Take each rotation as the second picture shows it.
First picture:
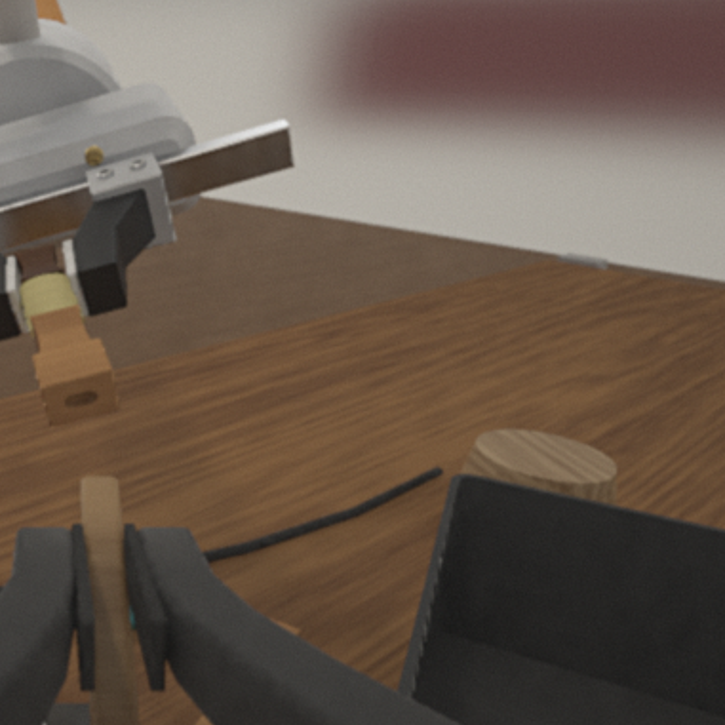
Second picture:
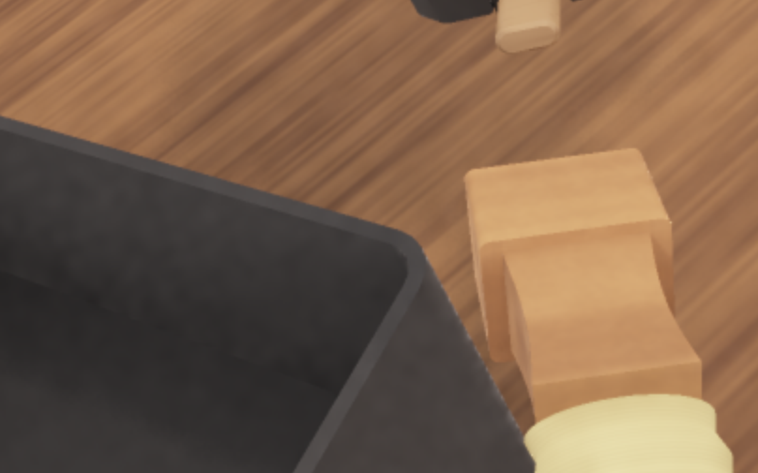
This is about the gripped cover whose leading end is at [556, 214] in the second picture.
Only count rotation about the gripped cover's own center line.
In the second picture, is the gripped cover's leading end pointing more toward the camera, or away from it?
away

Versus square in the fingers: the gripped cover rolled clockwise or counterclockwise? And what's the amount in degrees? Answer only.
counterclockwise, 5 degrees

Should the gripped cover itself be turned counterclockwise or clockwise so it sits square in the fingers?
clockwise
